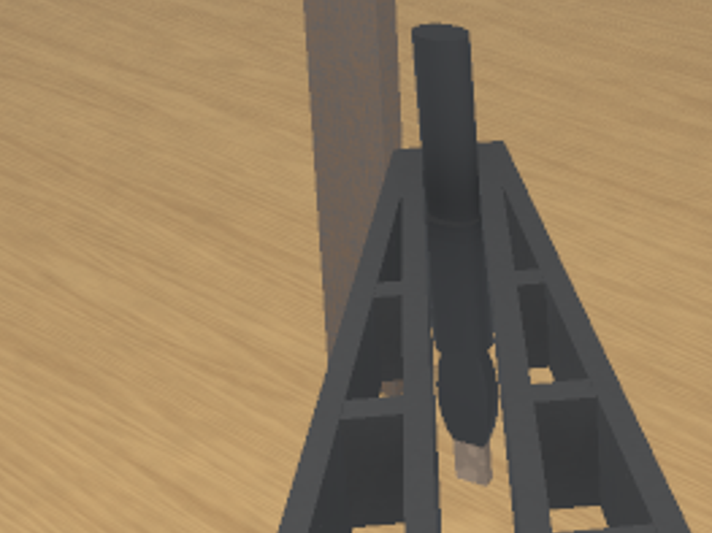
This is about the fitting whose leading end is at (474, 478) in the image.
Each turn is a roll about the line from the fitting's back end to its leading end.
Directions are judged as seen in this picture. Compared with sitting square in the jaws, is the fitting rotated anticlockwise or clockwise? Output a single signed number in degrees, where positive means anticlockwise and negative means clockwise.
-29
